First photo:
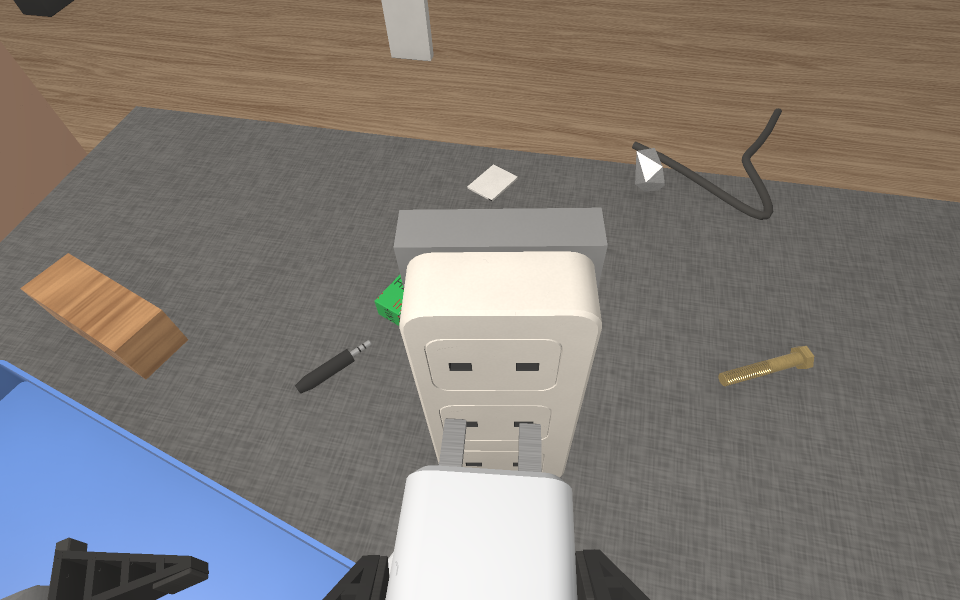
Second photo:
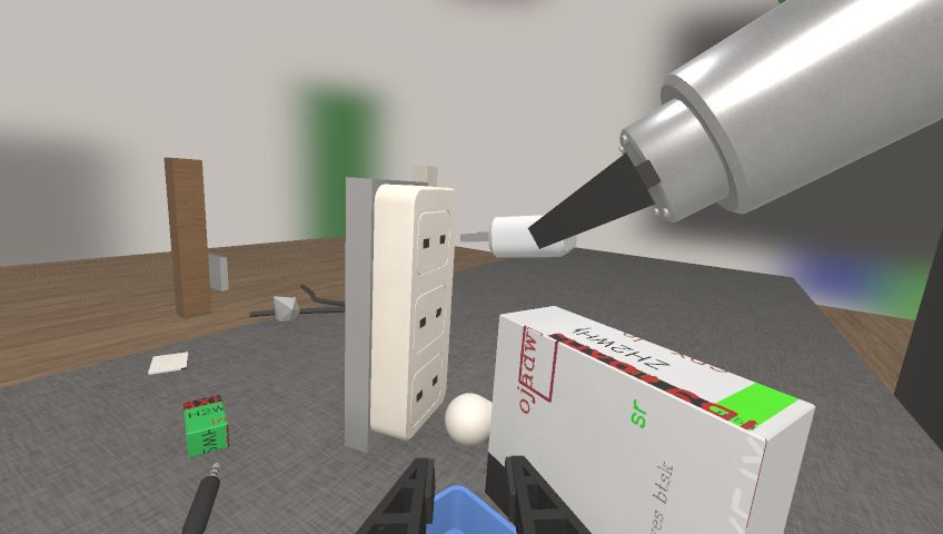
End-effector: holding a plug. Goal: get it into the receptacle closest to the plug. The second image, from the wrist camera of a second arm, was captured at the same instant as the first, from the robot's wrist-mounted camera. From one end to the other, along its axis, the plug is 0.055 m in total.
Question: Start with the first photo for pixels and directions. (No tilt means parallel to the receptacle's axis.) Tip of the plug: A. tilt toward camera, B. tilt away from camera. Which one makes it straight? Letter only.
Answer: A

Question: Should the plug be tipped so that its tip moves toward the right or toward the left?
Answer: Its tip should move toward the left.

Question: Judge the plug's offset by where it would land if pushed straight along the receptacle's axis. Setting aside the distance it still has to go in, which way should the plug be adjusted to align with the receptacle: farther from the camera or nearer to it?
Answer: Farther

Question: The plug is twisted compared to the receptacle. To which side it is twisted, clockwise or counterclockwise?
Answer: Clockwise

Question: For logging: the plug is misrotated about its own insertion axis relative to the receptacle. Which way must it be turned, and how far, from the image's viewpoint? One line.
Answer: counterclockwise 2 degrees

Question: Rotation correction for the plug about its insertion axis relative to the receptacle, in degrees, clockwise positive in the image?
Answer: -2
